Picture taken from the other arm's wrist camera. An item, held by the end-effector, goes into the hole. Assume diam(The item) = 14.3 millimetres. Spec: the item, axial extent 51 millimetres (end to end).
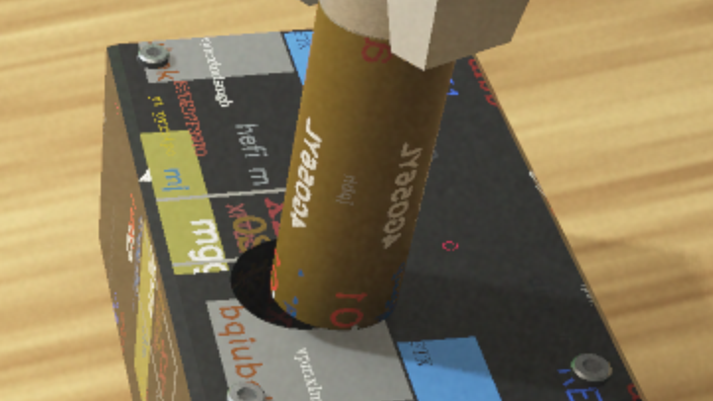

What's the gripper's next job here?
Swing the item's tail end 5° toward the camera, pivoting on its lower end. Shift the item 4.2 mm left and 2.0 mm away from the camera. Then guide it straight in.
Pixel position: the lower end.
(332, 292)
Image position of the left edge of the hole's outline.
(231, 272)
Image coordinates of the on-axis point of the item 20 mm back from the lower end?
(363, 145)
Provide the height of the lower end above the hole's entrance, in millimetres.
1.2
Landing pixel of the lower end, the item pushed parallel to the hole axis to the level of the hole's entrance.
(331, 300)
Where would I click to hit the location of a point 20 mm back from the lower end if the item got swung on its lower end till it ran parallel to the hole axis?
(359, 154)
